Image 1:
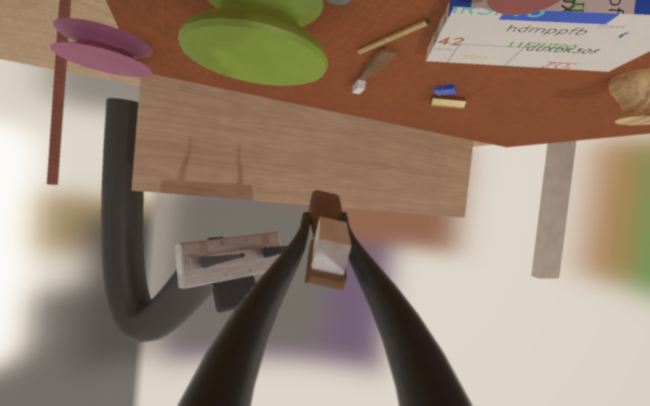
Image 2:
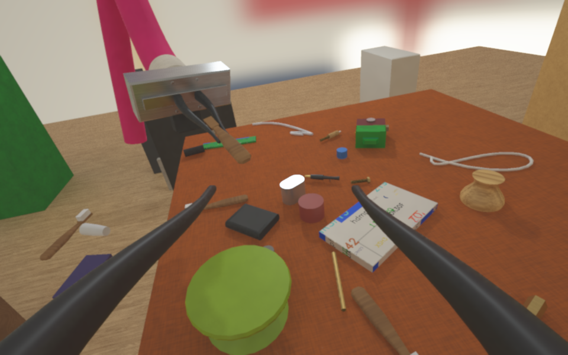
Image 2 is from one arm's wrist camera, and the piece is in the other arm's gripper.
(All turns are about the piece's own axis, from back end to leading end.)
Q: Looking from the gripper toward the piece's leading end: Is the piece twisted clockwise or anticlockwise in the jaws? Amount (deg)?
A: 13° clockwise
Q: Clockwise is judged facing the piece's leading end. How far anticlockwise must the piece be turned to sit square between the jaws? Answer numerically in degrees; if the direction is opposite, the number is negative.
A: -13
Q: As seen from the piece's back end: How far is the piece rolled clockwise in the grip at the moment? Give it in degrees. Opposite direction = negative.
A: 13
